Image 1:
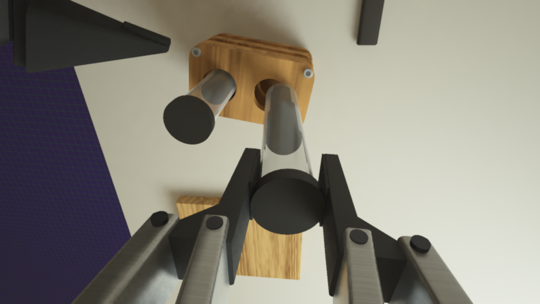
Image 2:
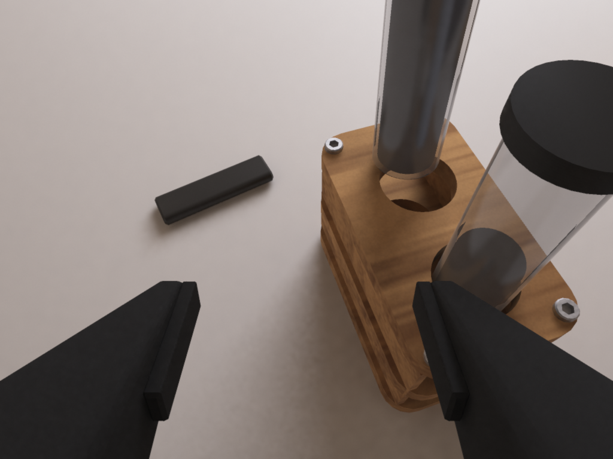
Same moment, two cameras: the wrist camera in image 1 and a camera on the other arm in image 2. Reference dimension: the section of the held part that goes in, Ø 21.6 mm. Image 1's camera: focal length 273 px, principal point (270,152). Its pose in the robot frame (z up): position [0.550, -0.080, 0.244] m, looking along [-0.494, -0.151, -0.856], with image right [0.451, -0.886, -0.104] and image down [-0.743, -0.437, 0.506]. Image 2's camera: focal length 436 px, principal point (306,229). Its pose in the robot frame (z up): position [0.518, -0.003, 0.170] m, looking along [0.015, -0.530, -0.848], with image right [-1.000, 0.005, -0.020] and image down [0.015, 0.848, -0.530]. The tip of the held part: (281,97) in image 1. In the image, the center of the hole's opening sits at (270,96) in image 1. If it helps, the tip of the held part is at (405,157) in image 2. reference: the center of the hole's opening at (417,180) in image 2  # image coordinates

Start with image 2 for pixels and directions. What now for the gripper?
Swing the held part's tail end 3.6° right and 3.6° closer to the camera, pivoting on its tip. Shift the held part 6.0 mm right and 5.5 mm closer to the camera. Then push it straight in.
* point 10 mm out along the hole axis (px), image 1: (268,101)
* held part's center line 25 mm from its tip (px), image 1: (282,111)
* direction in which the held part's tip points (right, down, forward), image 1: [0.02, -0.51, 0.86]
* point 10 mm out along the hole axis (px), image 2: (424,160)
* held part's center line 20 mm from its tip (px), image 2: (413,107)
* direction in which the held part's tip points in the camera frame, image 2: [0.06, 0.59, 0.80]
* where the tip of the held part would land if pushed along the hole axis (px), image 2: (403,163)
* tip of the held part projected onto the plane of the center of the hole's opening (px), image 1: (281,96)
